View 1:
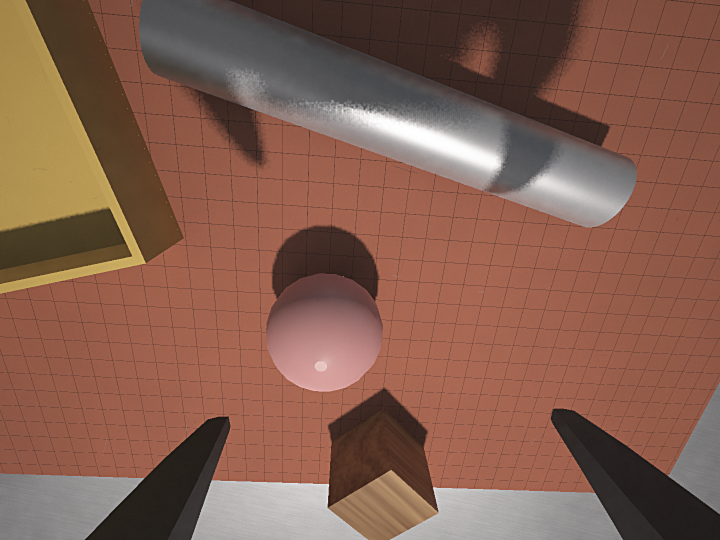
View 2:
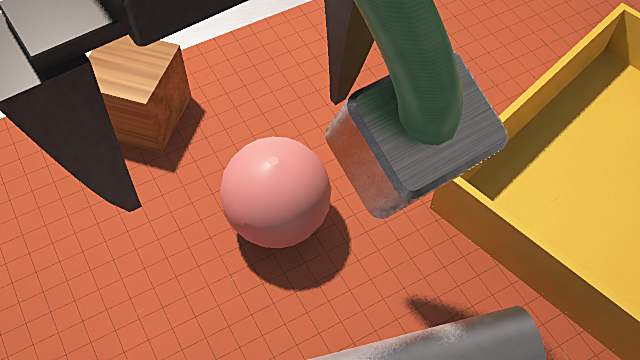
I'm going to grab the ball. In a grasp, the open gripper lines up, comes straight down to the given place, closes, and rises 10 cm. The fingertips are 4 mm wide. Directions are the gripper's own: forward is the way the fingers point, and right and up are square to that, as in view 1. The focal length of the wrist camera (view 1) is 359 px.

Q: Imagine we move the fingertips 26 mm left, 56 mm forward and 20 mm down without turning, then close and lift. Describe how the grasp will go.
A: It slips out of the fingers as they lift.

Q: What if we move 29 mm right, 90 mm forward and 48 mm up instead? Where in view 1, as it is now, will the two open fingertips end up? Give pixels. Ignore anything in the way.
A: (341, 184) and (531, 182)
